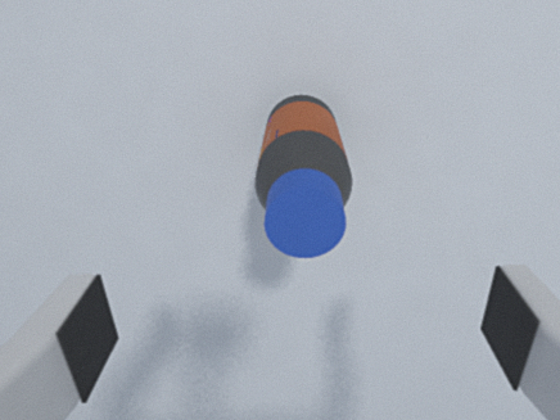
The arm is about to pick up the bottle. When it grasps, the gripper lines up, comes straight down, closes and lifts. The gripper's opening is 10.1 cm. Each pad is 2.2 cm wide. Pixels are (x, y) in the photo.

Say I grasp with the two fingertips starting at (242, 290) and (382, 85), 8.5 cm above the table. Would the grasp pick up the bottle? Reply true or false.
true
